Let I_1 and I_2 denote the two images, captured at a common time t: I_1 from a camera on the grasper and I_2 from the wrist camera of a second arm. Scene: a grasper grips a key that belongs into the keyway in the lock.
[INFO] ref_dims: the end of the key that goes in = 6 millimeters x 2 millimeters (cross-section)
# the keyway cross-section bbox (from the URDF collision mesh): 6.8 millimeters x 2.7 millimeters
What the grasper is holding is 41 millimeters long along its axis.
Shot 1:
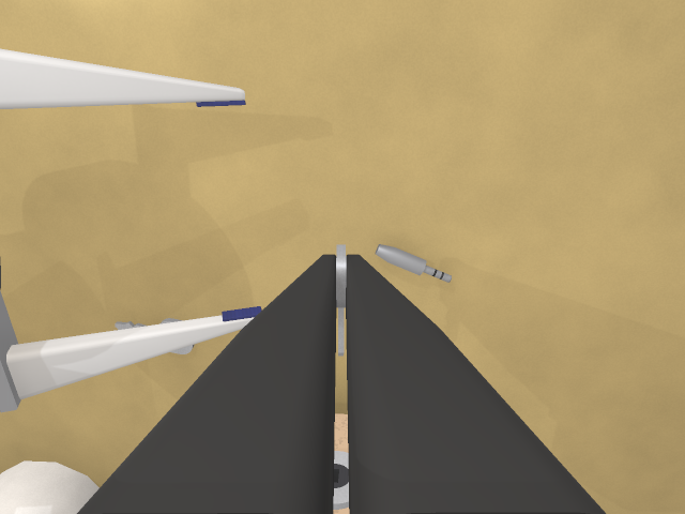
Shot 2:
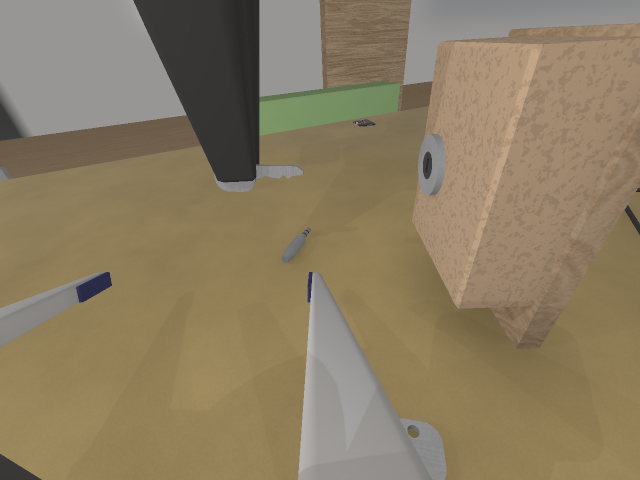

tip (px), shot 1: (340, 354)
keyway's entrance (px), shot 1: (335, 475)
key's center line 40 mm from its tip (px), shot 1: (341, 251)
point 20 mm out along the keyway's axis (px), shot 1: (335, 435)
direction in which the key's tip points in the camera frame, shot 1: [0.00, 0.90, 0.43]
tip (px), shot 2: (303, 172)
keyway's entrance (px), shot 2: (427, 165)
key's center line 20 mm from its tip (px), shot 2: (259, 171)
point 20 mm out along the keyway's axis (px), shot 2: (382, 167)
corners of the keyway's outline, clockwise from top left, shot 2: (427, 157), (429, 159), (427, 173), (425, 171)
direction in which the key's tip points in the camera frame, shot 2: [1.00, 0.01, 0.00]
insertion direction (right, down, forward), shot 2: [1.00, -0.05, -0.03]
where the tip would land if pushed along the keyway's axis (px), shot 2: (425, 166)
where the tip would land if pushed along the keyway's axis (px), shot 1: (341, 473)
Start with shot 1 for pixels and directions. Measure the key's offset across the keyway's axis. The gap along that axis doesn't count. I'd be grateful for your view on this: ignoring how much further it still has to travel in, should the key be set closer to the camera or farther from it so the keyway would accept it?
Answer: closer
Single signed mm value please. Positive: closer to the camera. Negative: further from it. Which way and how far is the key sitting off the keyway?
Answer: -0.9
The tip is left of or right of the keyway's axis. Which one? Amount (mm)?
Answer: right, 2.2 mm
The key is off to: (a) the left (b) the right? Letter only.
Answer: b
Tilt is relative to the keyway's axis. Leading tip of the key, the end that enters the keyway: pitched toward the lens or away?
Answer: Away
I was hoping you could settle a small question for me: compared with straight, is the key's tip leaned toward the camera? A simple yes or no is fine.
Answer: No
